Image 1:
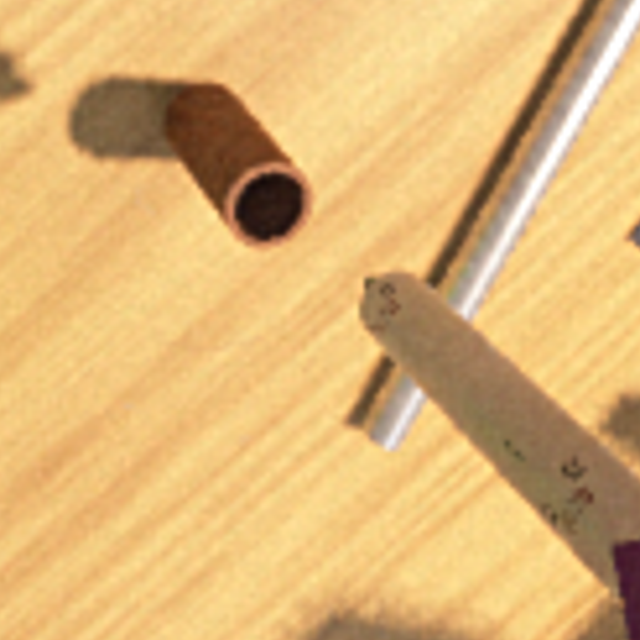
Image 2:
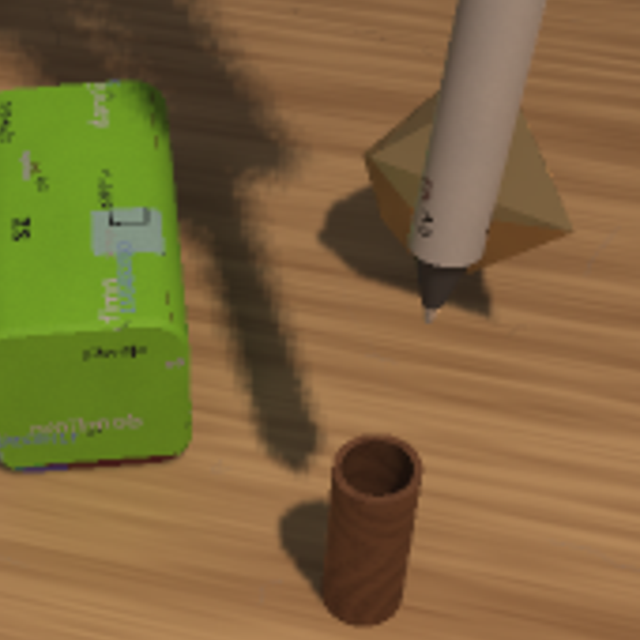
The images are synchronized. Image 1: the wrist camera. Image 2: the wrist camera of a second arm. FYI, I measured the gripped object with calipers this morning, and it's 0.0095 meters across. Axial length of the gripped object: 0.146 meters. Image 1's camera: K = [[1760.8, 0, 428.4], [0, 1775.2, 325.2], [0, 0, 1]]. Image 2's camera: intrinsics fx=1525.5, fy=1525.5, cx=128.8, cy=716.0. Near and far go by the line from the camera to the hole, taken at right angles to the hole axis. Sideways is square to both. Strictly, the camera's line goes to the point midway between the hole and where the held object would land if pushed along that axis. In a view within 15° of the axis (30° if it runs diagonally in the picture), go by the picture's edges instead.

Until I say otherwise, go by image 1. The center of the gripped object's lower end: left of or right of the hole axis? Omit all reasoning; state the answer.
right
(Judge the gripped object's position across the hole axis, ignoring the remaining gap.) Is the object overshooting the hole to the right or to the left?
right
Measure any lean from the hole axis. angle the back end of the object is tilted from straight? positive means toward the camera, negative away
+10°
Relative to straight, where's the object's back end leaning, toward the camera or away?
It's leaning toward the camera.
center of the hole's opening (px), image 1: [269, 206]
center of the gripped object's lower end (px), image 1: [367, 279]
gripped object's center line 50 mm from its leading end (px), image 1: [513, 423]
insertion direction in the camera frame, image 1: [-0.40, -0.46, 0.79]
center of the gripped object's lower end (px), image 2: [428, 321]
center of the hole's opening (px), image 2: [377, 468]
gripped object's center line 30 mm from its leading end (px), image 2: [477, 105]
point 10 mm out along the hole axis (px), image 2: [383, 422]
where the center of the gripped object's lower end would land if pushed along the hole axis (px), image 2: [405, 471]
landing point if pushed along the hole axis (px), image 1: [289, 185]
